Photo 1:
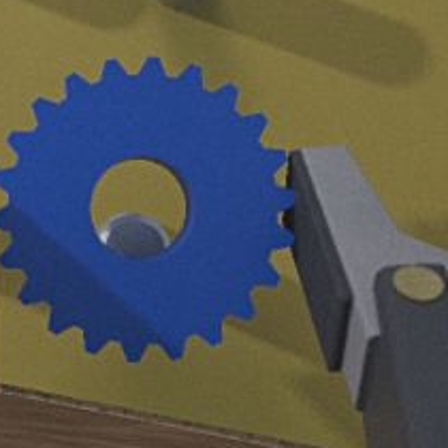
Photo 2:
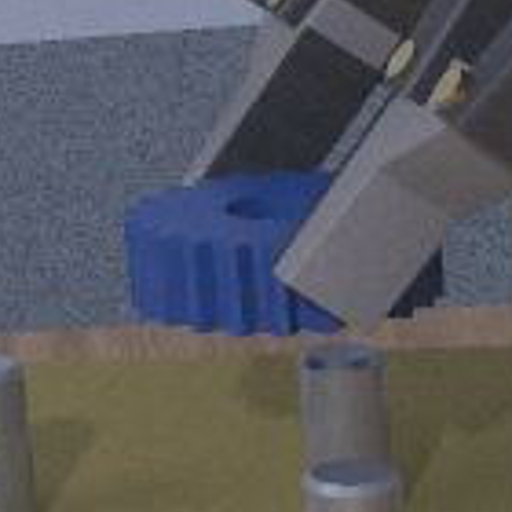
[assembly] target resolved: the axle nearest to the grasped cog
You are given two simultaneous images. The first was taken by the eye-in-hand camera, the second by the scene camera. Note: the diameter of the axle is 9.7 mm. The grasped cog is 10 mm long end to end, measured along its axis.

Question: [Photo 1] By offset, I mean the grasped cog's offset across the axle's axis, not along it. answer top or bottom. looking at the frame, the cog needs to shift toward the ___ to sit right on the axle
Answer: bottom

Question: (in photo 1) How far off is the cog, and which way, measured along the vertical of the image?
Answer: 5.6 mm toward the top
